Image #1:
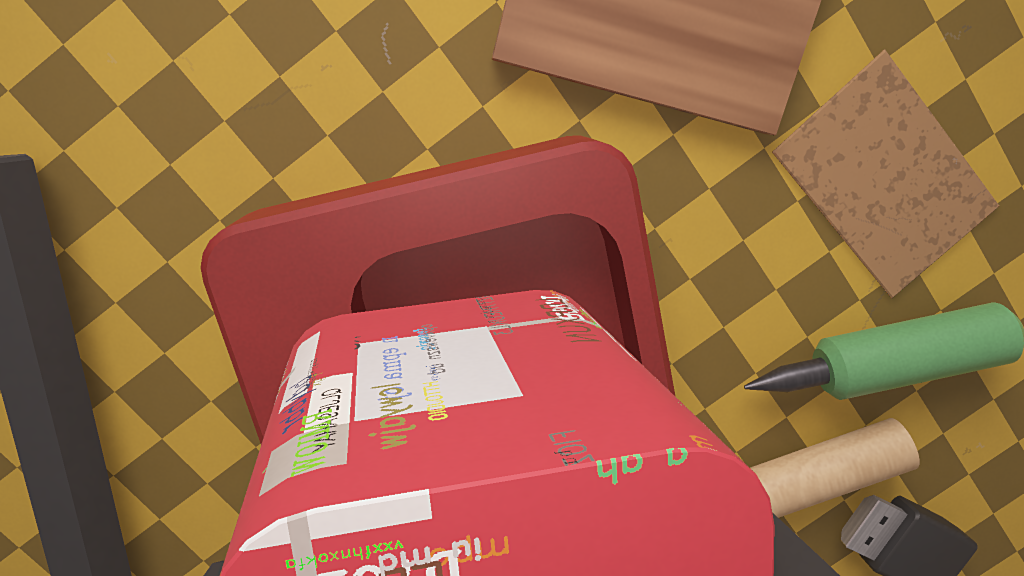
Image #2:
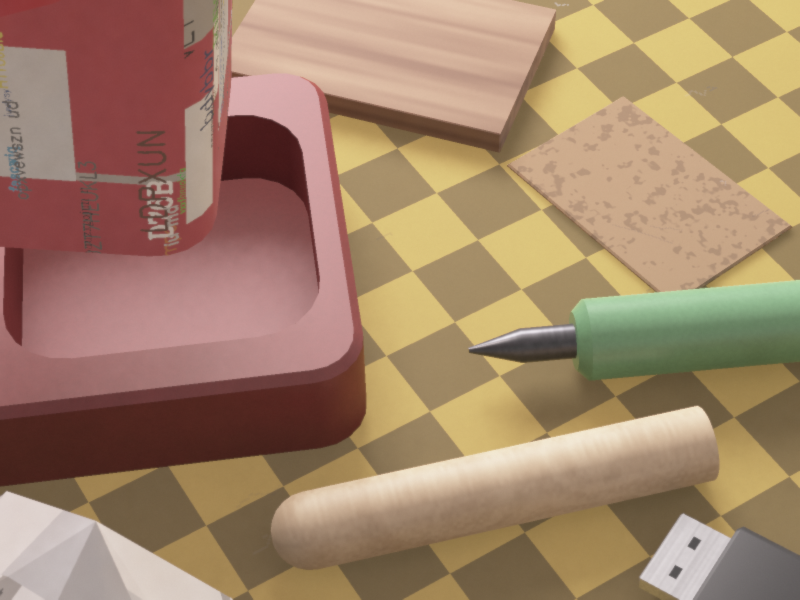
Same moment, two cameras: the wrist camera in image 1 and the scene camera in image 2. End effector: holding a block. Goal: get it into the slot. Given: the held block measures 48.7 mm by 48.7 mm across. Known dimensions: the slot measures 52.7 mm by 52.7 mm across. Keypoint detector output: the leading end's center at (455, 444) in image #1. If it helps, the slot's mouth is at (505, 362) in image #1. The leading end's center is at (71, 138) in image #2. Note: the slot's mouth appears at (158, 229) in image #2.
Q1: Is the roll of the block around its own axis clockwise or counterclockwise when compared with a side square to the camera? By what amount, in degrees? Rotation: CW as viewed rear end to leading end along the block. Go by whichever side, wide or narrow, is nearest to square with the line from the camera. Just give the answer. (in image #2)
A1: 11.1 degrees clockwise
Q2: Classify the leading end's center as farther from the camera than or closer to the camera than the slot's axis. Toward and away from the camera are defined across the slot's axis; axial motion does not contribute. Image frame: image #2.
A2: Closer
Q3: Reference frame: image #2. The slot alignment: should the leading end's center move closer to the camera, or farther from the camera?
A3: Farther
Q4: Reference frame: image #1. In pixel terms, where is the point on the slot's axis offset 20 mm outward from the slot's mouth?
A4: (514, 404)
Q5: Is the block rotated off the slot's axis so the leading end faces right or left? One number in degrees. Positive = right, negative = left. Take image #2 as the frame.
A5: -5.8
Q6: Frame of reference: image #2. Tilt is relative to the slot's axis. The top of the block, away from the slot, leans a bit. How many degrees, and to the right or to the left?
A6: 5.8° to the right
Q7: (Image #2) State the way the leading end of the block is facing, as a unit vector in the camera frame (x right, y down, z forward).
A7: [-0.09, 0.65, 0.76]
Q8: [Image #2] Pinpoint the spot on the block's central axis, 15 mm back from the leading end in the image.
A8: (65, 67)
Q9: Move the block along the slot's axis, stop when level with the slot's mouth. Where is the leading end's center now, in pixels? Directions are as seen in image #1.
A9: (454, 384)
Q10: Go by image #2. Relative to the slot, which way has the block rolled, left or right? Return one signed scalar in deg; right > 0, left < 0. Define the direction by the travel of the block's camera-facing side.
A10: -8.2
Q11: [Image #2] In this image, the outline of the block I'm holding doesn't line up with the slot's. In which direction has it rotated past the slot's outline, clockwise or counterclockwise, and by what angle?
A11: Clockwise, 8.2°.
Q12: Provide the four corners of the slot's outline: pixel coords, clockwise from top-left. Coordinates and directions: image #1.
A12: (335, 266), (611, 200), (658, 447), (409, 509)
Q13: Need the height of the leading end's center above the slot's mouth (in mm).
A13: 25
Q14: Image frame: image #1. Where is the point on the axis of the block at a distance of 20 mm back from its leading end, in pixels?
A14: (471, 510)
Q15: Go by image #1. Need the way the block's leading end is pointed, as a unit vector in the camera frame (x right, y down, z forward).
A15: [-0.18, -0.24, 0.95]
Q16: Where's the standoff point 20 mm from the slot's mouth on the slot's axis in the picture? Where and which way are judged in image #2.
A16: (143, 145)
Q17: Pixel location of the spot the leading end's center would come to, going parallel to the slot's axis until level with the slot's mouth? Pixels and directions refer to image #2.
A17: (95, 244)
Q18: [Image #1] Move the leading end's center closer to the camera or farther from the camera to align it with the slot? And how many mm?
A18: 3 mm closer
